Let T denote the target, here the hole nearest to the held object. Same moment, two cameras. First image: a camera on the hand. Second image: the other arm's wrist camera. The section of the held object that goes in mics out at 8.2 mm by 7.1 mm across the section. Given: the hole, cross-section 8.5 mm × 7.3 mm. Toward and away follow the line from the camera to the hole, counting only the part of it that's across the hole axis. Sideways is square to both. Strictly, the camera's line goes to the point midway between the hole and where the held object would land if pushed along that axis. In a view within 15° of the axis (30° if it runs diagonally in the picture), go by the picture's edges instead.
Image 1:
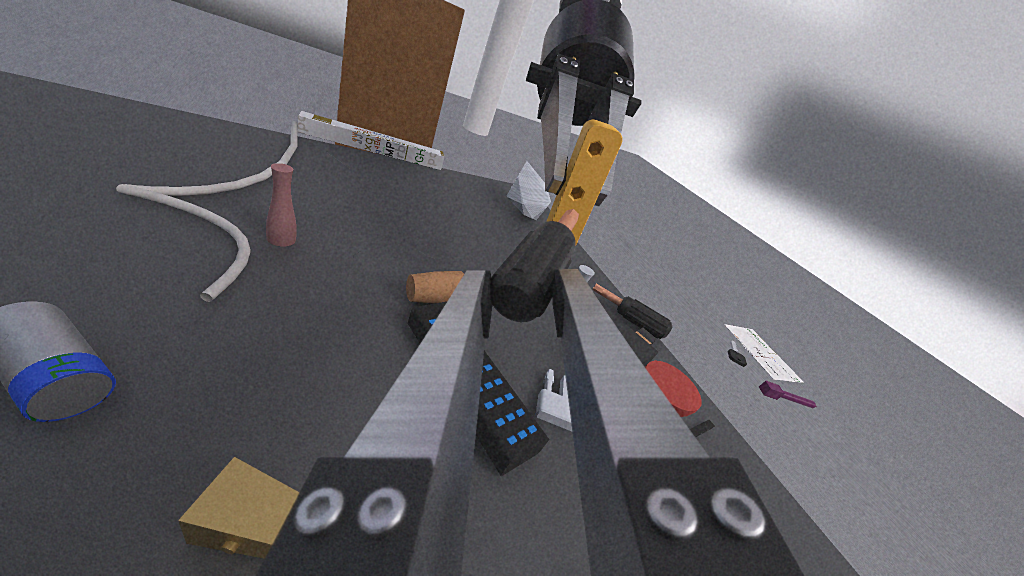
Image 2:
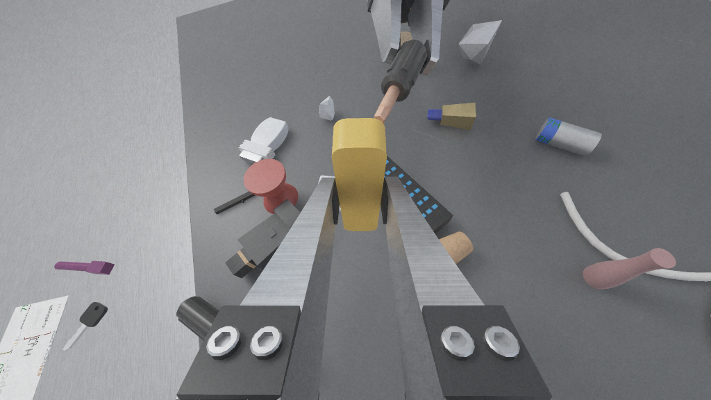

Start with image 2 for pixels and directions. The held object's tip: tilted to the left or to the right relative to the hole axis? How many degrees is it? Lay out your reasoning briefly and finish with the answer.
Tip at (378, 120)
50 mm back along its center line: (401, 77)
If it were straight, that would be at (376, 69)
The difference has a component of 24.6 px to the right
At about 1.38 px/mm, that's 24.6 / 1.38 = 17.8 mm
Its rear end leans asin(17.8 / 50) = 21° that way, so its tip points to the left
Final answer: left, 21 deg
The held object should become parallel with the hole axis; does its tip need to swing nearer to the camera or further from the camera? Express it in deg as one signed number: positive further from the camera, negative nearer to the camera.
6
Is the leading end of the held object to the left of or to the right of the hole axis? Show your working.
Tip at (378, 120), hole at (364, 173)
Gap along the axis ≈ 40.6 mm
Pushed straight in, it lands at (381, 173)
Its miss has a component of 16.4 px to the right
Scale that way ≈ 1.79 px/mm
Offset = 16.4 / 1.79 = 9.2 mm
Final answer: right
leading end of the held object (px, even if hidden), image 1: (572, 215)
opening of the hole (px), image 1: (576, 193)
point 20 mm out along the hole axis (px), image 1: (581, 205)
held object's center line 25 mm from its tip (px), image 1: (559, 233)
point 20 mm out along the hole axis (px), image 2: (364, 146)
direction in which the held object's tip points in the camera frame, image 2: [-0.37, 0.78, -0.50]
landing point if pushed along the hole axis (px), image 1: (563, 189)
